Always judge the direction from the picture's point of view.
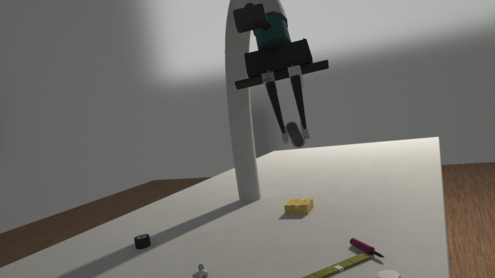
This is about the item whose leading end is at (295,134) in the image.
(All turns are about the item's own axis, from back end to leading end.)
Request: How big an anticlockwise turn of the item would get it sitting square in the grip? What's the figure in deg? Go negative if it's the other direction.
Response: -14
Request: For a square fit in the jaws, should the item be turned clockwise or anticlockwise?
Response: clockwise
